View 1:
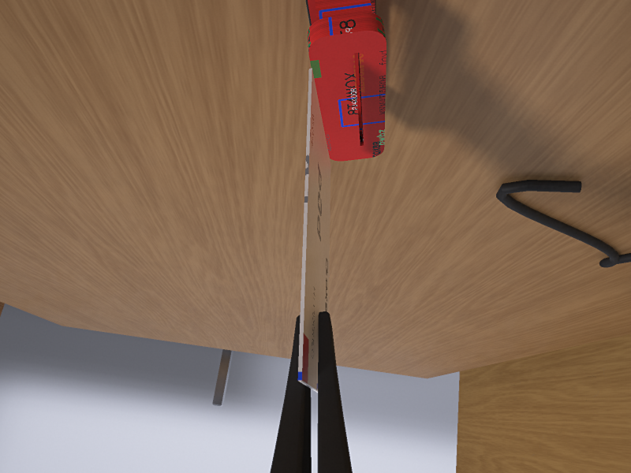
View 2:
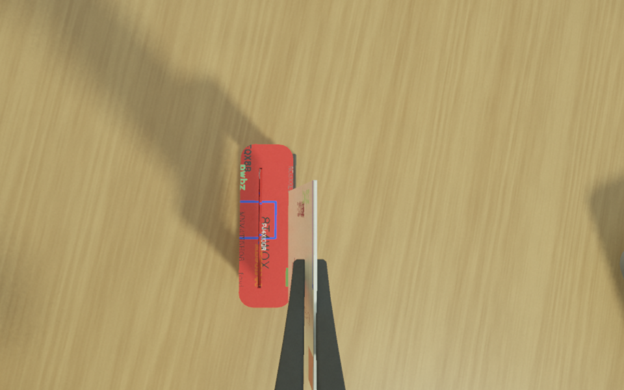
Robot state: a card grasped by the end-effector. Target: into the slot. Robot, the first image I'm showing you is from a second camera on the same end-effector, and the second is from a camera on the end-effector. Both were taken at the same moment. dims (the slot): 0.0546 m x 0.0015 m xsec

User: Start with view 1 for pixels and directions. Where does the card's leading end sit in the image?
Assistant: [321, 123]

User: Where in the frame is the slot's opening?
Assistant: [359, 105]

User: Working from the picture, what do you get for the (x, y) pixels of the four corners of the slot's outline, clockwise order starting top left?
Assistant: [354, 55], [359, 54], [363, 144], [360, 144]

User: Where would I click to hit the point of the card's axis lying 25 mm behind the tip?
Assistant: [320, 190]

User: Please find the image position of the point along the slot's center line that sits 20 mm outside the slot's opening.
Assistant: [365, 154]

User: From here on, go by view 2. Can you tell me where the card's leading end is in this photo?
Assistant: [289, 254]

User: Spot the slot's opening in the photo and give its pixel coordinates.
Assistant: [259, 227]

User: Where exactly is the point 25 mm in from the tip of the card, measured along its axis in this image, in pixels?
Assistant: [294, 260]

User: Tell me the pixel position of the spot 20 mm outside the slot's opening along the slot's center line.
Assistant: [256, 228]

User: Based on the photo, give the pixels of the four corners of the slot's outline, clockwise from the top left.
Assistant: [259, 169], [262, 169], [260, 286], [257, 286]

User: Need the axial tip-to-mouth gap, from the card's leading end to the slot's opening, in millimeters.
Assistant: 13

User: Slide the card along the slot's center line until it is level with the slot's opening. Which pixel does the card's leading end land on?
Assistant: [289, 252]

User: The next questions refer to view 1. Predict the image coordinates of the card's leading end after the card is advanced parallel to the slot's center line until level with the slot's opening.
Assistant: [319, 91]

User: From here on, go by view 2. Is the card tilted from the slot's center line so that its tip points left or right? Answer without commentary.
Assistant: left

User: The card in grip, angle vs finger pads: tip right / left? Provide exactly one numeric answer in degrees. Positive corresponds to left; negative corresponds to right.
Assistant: +6.8

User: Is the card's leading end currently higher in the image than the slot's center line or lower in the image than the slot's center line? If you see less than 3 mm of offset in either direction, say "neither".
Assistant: lower

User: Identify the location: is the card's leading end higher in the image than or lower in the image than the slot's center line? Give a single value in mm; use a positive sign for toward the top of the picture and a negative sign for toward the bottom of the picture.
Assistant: -11

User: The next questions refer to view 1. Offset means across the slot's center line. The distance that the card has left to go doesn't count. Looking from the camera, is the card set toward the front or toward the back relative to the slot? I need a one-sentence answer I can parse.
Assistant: It is set toward the front.

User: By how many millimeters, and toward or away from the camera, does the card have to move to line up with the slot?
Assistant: 11 mm away from the camera.

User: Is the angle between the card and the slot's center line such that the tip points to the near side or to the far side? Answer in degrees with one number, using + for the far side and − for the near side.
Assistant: +0.7
